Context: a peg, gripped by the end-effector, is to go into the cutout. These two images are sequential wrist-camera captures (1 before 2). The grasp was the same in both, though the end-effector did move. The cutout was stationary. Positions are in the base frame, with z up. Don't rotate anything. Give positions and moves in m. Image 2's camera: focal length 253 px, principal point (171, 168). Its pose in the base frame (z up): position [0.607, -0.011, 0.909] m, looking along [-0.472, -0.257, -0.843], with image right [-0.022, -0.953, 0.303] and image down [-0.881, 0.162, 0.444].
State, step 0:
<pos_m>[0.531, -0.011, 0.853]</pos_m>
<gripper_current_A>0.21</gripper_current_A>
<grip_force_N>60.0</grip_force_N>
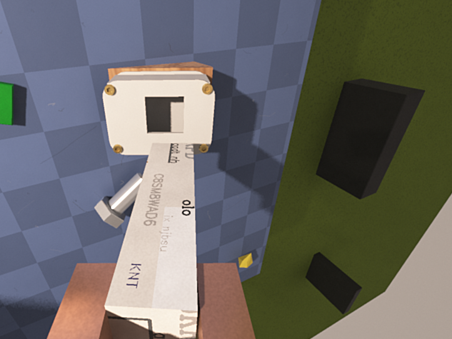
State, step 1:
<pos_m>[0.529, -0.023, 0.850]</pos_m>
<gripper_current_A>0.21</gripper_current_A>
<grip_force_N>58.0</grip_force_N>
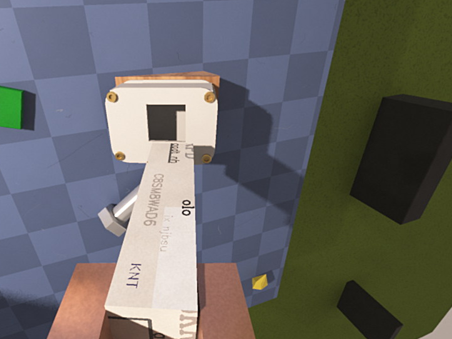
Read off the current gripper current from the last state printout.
0.21 A

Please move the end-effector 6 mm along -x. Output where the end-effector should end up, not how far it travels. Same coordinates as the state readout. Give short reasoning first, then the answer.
Now at [0.529, -0.023, 0.850]
Move by [-0.006, 0.000, 0.000]
x: 0.529 - 0.006 = 0.523
y: -0.023 + 0.000 = -0.023
z: 0.850 + 0.000 = 0.850
So: [0.523, -0.023, 0.850]
